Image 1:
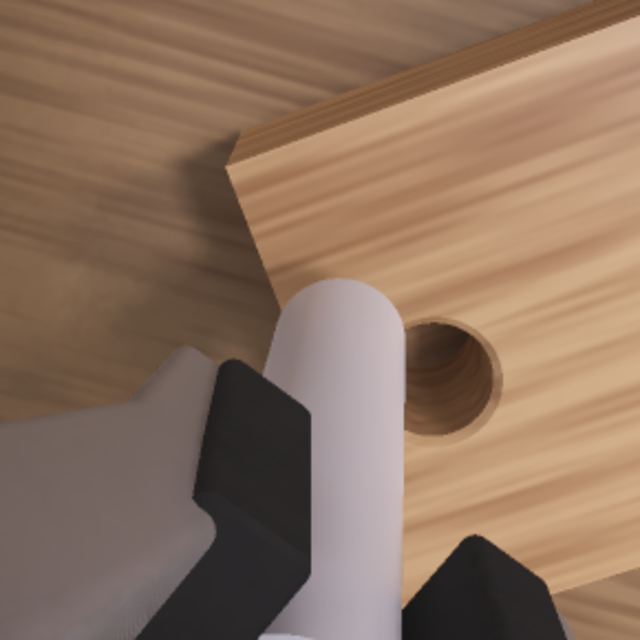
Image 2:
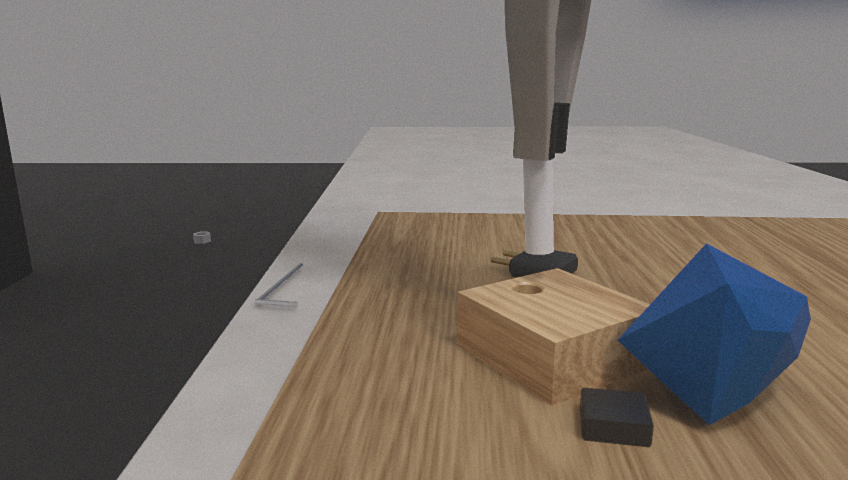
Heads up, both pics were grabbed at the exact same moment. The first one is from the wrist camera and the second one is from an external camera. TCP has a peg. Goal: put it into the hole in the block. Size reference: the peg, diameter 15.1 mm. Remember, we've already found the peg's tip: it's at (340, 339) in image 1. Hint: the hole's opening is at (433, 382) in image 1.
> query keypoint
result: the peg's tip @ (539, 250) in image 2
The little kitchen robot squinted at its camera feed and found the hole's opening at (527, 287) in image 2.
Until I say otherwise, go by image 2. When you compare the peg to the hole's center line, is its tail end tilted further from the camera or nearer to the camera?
further
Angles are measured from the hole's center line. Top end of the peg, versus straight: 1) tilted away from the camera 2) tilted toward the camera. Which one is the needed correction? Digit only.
2
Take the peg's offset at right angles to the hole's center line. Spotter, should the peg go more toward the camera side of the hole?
Yes
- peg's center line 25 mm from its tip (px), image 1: (327, 430)
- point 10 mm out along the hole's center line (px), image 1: (439, 410)
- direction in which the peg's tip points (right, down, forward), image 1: [0.09, -0.32, 0.94]
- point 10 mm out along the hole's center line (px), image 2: (528, 270)
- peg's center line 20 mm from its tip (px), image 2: (538, 214)
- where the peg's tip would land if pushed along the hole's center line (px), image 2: (538, 278)
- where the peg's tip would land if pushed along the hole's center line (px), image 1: (339, 301)
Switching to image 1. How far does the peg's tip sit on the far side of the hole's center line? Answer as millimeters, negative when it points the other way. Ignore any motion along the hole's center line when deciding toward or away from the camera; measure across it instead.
-12.5
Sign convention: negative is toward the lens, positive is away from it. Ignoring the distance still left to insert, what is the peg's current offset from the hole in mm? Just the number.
-12.5
